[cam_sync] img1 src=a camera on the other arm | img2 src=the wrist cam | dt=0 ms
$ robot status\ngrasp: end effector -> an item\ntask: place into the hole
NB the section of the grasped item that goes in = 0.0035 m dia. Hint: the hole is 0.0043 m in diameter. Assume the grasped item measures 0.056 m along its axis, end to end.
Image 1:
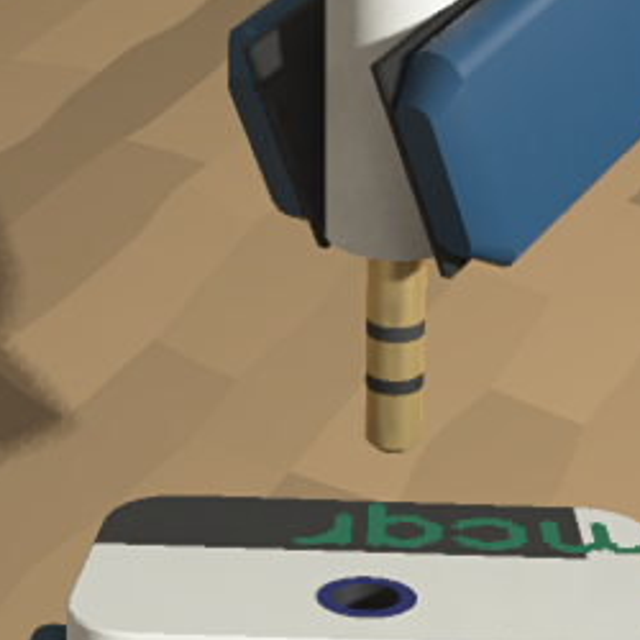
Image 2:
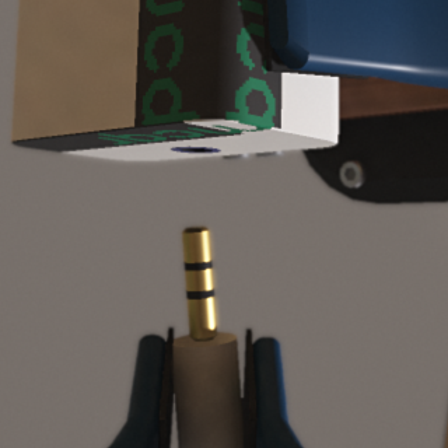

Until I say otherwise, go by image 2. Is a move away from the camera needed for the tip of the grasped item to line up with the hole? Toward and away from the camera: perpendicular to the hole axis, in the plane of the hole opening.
yes
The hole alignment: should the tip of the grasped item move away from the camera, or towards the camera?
away
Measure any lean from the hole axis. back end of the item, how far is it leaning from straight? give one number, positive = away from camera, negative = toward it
+8°
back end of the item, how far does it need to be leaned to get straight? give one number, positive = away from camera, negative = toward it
-8°
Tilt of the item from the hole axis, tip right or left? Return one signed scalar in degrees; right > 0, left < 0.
-6
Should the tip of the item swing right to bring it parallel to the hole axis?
yes
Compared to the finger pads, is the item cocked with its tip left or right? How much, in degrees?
left, 6°
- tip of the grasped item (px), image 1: [393, 443]
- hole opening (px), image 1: [366, 597]
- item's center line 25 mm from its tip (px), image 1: [400, 51]
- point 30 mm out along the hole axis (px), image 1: [383, 120]
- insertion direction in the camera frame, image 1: [-0.04, 0.97, 0.23]
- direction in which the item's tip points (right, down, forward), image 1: [-0.02, 0.92, 0.40]
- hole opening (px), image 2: [195, 149]
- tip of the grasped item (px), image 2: [195, 226]
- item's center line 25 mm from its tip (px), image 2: [210, 427]
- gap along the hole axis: 10 mm
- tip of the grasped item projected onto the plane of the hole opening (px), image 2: [197, 148]
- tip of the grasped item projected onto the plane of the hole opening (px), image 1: [387, 591]
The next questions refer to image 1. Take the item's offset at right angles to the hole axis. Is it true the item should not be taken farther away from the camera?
Yes
